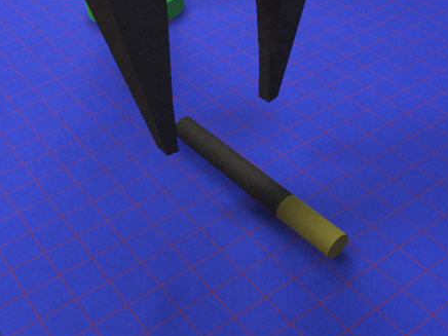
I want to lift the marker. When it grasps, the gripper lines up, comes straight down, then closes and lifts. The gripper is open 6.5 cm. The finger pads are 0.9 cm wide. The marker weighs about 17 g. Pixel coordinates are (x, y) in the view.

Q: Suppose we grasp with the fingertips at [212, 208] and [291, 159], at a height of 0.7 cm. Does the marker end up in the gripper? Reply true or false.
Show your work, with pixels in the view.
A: Way in: clear.
The fingers overlap it by 0.9 cm from their tips.
Width at the pads: 1.5 cm
Once gripped, the pads press on it head-on.
Weight: about 17 g
Center of mass: [252, 180], 0.1 cm horizontally from the middle of where it's gripped
The pads can hold that.
Answer: true
